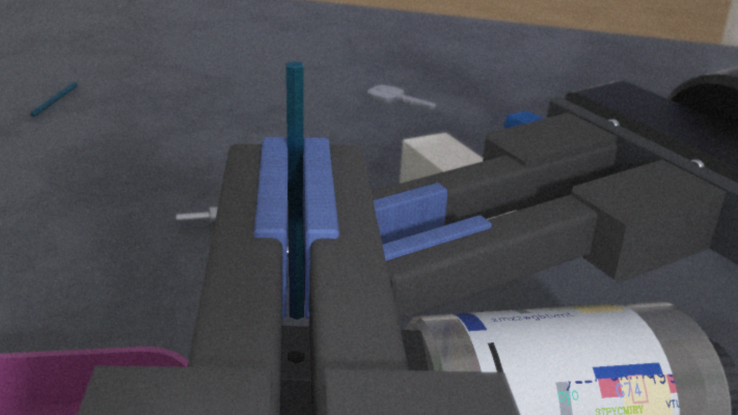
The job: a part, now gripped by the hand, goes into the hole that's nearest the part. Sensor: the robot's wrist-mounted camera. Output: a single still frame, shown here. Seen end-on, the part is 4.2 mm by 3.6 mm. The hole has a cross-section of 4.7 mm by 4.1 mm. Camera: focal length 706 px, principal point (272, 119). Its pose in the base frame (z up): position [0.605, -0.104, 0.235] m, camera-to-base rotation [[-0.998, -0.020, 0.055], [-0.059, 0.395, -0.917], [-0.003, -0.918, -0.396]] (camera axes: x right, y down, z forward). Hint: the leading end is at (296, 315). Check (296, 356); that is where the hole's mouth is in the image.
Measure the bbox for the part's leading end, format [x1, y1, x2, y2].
[289, 309, 304, 320]
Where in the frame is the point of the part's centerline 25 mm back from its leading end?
(296, 226)
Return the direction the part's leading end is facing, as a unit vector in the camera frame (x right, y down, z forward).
[0.02, 0.92, 0.38]
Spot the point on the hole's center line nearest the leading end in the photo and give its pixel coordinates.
(296, 322)
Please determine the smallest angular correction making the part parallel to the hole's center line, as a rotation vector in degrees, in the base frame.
[-1, -1, 0]
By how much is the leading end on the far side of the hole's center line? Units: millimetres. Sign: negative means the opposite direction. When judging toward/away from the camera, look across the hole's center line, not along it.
2.5
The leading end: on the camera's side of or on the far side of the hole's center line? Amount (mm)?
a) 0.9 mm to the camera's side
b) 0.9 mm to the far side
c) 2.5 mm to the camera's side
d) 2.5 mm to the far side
d
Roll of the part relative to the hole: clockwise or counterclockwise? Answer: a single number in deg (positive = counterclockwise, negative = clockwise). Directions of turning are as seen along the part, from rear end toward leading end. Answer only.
2
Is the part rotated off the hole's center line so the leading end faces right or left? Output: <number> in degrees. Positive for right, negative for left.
1
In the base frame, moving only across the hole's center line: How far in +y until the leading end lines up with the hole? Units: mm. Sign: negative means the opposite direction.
2.5
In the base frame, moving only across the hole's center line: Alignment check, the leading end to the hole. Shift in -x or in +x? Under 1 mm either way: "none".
none
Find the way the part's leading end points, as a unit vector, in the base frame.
[-0.02, 0.01, -1.00]
